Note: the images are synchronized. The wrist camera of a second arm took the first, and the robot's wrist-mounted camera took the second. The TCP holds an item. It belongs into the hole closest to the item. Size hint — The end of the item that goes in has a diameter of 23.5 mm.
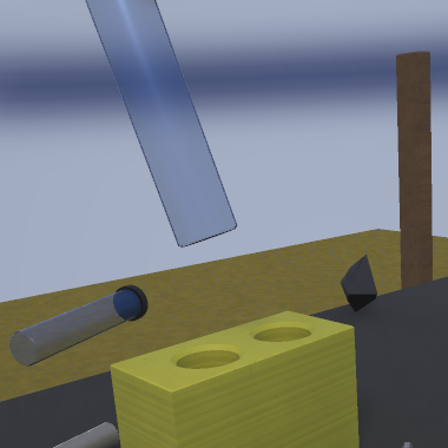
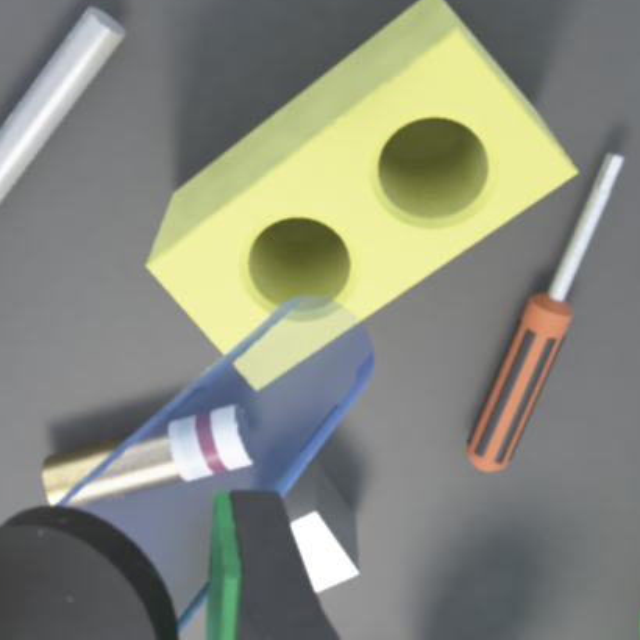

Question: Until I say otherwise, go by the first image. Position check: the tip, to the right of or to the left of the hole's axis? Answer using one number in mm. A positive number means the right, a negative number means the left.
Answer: 4.7
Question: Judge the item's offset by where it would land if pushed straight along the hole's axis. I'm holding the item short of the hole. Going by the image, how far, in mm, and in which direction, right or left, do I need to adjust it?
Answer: 4.7 mm, left
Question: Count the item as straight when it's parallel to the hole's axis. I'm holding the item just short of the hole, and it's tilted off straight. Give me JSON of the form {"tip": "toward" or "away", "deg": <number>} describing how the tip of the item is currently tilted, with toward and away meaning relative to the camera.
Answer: {"tip": "toward", "deg": 8}
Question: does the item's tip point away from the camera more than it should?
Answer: no
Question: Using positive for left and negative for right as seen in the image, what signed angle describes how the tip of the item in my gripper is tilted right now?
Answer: -15°
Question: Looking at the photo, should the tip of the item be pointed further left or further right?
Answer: It should be pointed further left.
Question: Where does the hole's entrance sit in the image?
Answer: (207, 355)
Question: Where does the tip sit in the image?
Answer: (208, 238)
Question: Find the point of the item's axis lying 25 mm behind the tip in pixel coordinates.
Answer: (185, 174)
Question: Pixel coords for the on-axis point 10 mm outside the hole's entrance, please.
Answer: (205, 331)
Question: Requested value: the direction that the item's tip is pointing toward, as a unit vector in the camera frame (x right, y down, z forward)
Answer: [0.32, 0.93, 0.16]
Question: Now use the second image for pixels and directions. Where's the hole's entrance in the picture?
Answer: (298, 267)
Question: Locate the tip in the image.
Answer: (317, 349)
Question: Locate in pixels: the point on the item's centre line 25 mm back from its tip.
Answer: (281, 389)
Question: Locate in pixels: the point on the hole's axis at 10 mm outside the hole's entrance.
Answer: (298, 282)
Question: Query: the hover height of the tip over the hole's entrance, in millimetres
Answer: 46.5
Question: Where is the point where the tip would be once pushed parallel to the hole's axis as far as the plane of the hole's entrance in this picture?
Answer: (318, 267)
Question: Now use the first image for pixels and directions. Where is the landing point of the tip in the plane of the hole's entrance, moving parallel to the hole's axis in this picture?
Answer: (219, 354)
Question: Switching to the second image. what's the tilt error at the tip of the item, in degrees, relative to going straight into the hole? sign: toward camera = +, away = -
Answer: -6°
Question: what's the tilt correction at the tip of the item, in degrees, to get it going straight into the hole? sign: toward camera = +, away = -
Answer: +6°
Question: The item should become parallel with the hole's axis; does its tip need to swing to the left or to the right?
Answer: left
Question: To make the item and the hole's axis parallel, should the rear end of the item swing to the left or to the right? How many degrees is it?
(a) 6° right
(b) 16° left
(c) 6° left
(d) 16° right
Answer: d
